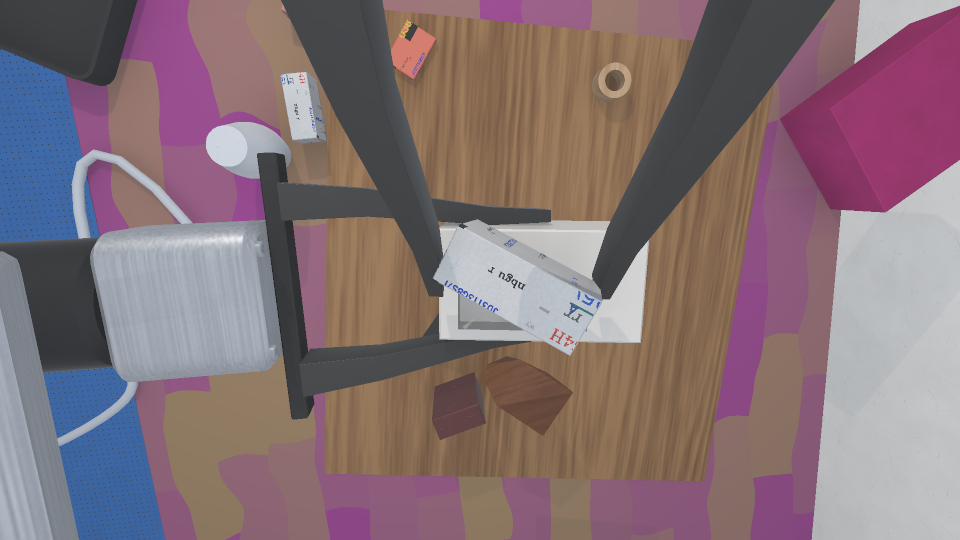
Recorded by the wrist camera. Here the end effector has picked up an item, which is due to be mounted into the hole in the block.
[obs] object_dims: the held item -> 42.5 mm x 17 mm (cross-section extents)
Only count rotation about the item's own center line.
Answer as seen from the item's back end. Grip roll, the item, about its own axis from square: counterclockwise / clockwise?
Clockwise

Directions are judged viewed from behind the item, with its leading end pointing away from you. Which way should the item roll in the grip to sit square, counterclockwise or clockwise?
Counterclockwise
